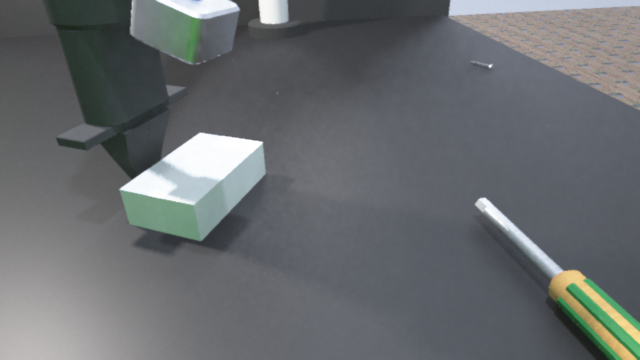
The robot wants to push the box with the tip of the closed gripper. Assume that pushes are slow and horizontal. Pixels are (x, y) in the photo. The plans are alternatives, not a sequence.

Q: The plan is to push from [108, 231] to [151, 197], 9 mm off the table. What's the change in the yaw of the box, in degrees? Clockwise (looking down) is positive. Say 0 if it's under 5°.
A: 17

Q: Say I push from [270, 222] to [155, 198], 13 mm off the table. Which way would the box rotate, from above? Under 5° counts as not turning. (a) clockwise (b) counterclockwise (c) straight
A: a

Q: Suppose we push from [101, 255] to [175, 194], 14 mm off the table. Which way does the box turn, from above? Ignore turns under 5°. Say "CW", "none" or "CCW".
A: none
